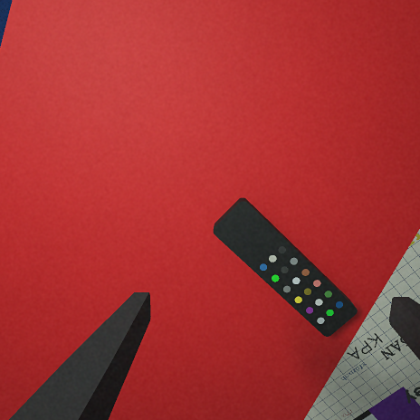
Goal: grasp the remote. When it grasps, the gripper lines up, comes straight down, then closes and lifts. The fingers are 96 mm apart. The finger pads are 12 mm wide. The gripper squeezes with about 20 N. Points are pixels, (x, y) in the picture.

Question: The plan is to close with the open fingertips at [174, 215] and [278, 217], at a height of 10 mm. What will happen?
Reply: A finger catches its edge, and pushes it aside.
